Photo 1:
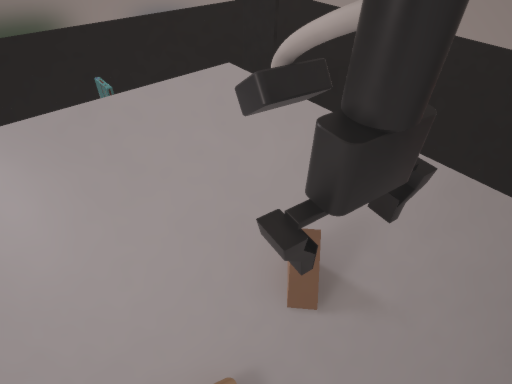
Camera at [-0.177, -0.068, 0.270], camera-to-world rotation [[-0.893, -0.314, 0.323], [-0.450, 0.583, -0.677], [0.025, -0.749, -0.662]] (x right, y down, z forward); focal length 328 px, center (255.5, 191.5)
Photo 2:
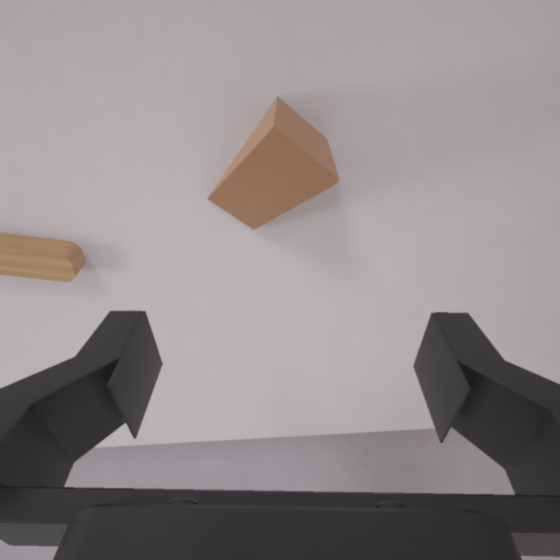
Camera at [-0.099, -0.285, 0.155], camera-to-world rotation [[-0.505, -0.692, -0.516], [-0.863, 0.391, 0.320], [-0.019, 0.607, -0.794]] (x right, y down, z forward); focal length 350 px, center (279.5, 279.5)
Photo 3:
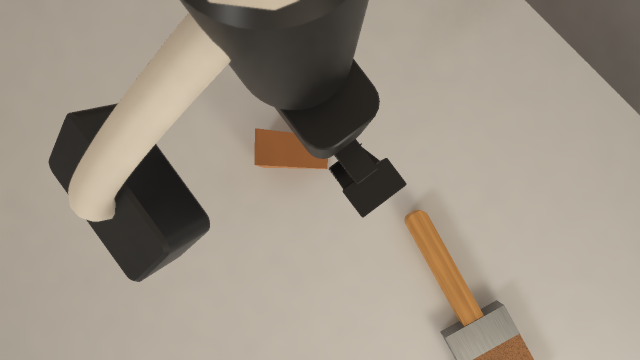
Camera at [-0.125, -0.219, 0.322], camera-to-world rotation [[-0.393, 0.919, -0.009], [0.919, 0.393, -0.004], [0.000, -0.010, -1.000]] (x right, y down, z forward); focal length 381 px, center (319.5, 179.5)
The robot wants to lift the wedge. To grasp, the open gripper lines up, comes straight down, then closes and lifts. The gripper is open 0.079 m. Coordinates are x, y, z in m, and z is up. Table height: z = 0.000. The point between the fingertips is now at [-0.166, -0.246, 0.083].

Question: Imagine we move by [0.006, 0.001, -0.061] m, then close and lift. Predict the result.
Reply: It slips out of the fingers as they lift.
